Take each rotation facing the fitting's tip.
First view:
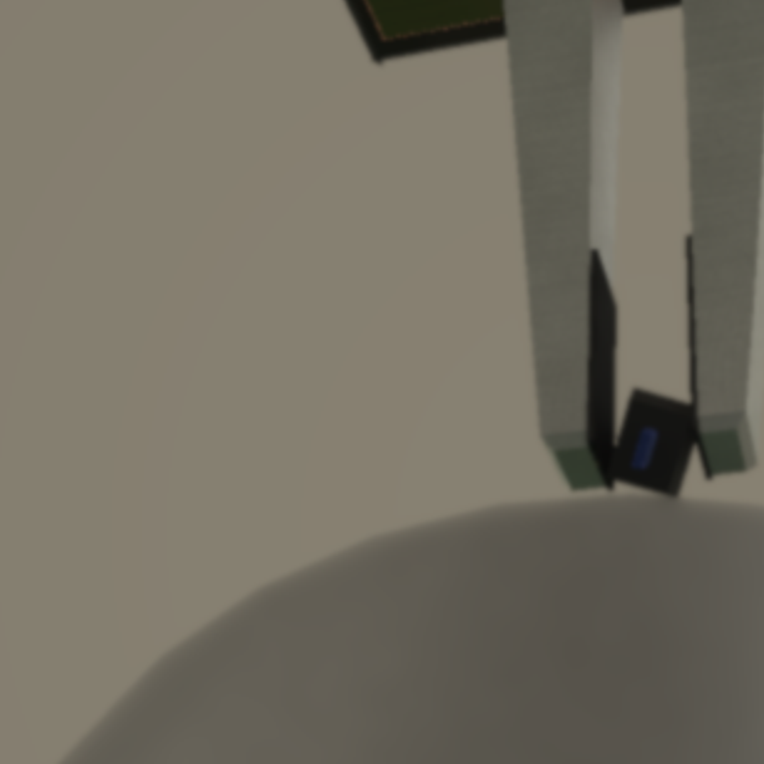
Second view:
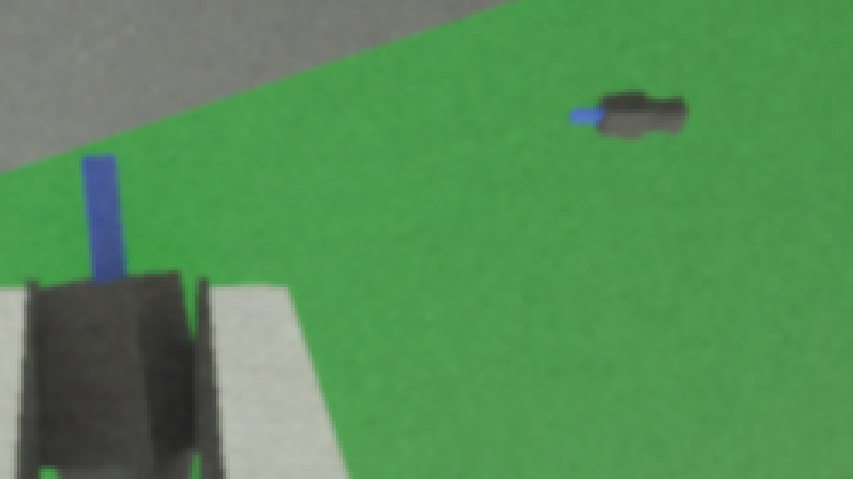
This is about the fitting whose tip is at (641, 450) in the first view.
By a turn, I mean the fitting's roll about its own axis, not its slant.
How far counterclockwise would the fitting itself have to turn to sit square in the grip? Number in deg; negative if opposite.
23
